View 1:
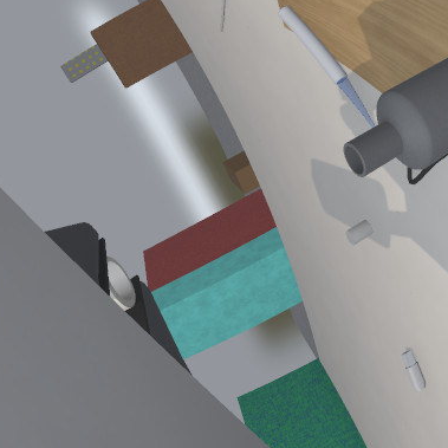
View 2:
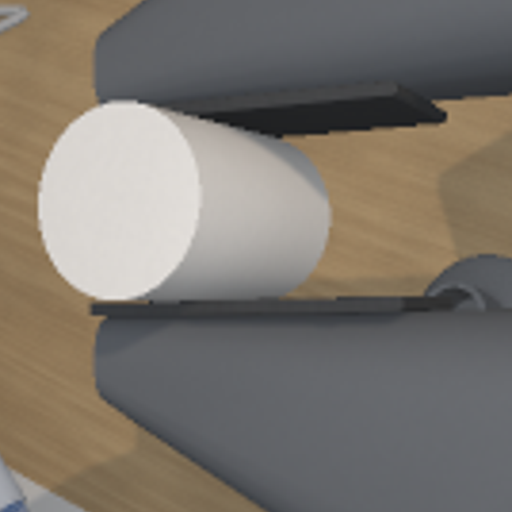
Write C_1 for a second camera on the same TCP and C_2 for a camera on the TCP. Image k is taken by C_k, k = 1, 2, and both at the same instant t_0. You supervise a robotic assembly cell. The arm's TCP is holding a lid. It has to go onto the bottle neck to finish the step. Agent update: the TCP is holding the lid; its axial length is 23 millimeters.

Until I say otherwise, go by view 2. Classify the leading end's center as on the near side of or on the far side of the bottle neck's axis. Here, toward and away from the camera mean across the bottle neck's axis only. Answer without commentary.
far side

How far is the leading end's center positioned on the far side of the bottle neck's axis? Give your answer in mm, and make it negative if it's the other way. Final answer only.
0.7

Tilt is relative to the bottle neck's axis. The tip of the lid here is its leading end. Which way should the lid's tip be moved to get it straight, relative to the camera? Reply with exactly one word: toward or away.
away

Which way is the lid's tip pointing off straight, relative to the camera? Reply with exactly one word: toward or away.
toward

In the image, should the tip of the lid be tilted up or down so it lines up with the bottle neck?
down
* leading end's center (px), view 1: [119, 280]
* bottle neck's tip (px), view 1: [354, 160]
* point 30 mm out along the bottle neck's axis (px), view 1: [264, 210]
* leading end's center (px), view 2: [257, 219]
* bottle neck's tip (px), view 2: [452, 315]
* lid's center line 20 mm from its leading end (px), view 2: [137, 203]
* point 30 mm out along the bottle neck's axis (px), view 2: [393, 291]
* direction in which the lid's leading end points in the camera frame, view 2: [0.59, 0.12, 0.80]
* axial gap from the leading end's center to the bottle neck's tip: 72.6 mm
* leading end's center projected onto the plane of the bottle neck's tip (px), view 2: [452, 304]
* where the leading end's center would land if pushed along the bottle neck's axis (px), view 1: [352, 155]
